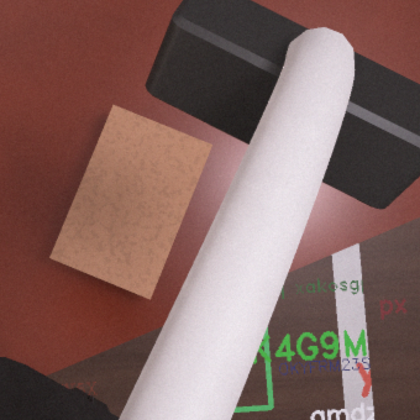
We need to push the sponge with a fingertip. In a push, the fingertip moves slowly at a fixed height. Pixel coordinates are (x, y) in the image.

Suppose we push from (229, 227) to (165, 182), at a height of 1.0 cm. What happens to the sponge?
It slides, and turns counterclockwise by about 20° (seen from above).

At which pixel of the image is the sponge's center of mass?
(131, 201)
